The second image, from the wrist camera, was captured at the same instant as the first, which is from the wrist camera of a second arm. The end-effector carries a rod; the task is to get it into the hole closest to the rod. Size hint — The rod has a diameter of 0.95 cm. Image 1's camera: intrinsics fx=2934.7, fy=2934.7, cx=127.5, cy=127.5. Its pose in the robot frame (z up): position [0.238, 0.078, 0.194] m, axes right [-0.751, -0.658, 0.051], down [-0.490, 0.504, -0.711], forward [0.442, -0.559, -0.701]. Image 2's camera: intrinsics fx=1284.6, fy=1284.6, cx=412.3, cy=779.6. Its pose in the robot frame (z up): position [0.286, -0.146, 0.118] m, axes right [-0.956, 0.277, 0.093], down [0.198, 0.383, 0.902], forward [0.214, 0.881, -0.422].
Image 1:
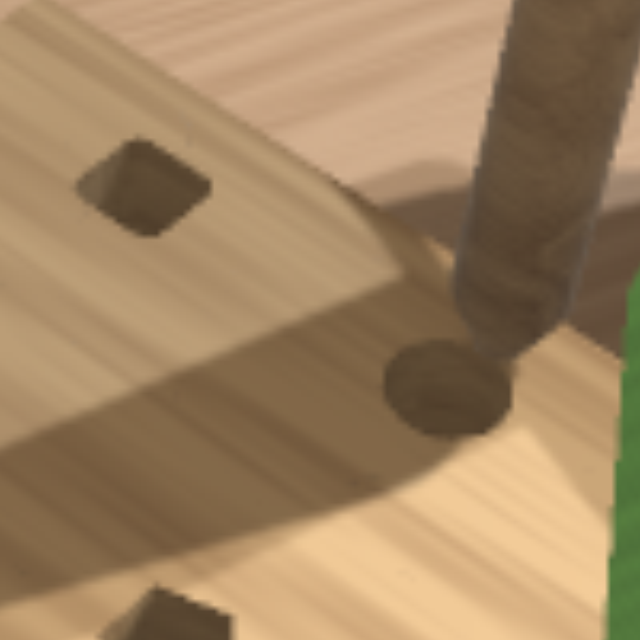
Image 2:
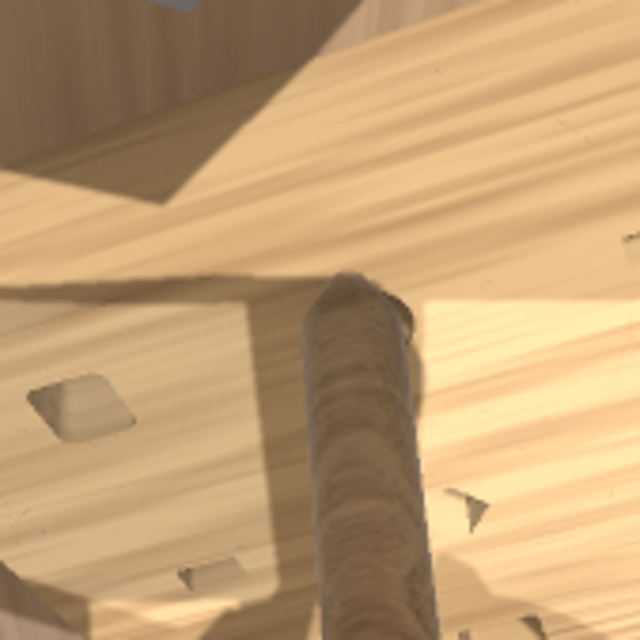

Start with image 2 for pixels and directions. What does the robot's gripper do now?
Swing the rod's rear end 2.2° further from the camera, pivoting on its tip. Move the rod 1 mm to the right and 6 mm further from the camera. Then slide it straight in.
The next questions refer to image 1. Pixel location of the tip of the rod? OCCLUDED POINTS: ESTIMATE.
(499, 341)
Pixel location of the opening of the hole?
(447, 389)
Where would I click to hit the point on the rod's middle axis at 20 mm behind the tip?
(545, 154)
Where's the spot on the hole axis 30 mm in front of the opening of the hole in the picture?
(503, 107)
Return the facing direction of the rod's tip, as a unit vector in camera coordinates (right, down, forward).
[-0.08, 0.73, 0.68]
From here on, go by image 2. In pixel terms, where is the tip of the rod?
(348, 288)
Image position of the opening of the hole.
(364, 328)
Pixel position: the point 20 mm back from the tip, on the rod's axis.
(363, 452)
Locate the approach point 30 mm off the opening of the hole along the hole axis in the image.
(390, 583)
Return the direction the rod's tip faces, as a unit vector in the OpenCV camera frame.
[-0.09, -0.89, 0.46]
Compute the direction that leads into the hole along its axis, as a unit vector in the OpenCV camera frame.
[-0.09, -0.90, 0.42]
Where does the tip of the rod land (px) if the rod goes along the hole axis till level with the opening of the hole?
(347, 282)
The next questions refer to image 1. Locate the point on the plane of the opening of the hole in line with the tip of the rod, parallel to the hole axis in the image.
(497, 347)
